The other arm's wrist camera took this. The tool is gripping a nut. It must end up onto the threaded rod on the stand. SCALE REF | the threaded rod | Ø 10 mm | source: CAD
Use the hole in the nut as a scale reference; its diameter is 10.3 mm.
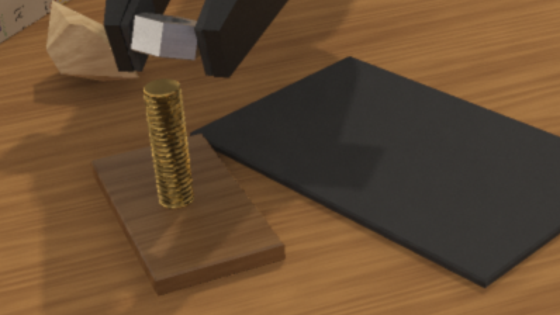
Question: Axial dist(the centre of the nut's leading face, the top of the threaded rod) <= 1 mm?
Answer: no

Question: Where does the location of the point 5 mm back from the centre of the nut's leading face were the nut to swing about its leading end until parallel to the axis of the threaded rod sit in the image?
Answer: (164, 34)

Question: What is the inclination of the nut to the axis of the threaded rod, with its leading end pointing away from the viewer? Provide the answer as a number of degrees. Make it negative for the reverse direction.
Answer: -16

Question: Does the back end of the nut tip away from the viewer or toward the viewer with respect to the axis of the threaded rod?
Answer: away

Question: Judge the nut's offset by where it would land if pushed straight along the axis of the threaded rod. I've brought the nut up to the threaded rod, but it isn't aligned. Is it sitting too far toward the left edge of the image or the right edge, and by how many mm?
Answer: The right edge, 2.3 mm

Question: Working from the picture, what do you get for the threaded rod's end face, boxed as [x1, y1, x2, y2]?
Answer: [143, 78, 180, 95]

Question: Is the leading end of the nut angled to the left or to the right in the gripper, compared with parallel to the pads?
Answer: left

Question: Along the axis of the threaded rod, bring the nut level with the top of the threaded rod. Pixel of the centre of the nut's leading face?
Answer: (171, 89)

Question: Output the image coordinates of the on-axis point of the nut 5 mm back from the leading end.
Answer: (169, 33)

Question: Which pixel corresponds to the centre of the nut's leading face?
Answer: (166, 53)

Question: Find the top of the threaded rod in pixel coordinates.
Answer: (161, 86)

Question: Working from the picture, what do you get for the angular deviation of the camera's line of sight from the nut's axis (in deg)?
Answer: 82

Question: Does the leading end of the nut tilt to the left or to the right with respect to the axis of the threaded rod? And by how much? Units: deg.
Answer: 14 degrees left

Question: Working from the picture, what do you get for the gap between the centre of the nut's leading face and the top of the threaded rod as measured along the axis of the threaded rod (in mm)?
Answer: 10.1

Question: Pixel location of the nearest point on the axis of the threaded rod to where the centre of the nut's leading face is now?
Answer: (156, 51)

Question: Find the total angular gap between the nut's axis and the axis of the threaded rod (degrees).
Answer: 21
